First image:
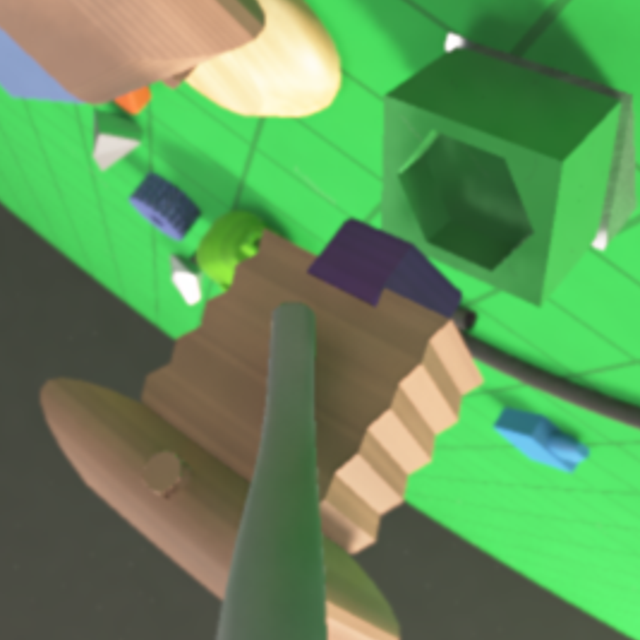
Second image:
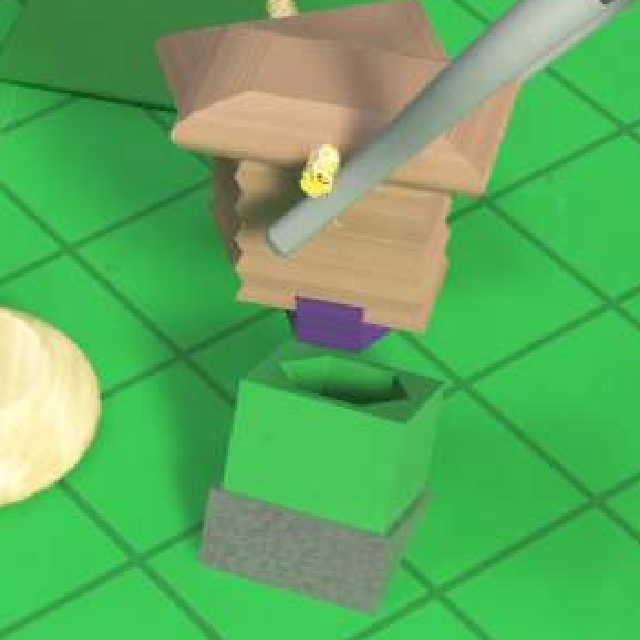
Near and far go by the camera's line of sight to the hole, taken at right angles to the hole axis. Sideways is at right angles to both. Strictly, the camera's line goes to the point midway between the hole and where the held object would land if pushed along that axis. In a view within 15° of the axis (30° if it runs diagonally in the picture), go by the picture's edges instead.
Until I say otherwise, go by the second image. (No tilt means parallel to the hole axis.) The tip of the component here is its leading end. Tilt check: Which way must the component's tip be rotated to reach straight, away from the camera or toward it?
The tip must be rotated 24° toward the camera.
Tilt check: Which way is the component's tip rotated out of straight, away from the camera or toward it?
The tip is rotated 24° away from the camera.
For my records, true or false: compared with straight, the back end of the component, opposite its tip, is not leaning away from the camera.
True
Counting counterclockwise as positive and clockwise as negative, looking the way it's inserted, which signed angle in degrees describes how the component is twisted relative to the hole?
5°
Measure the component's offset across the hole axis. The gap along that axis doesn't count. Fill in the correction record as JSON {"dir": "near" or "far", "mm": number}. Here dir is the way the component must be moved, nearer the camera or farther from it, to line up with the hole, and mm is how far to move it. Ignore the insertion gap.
{"dir": "far", "mm": 3.7}
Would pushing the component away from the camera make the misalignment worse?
No
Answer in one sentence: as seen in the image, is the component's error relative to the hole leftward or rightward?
Its error is leftward.
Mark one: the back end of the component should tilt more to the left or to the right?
right
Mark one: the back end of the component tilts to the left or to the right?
left
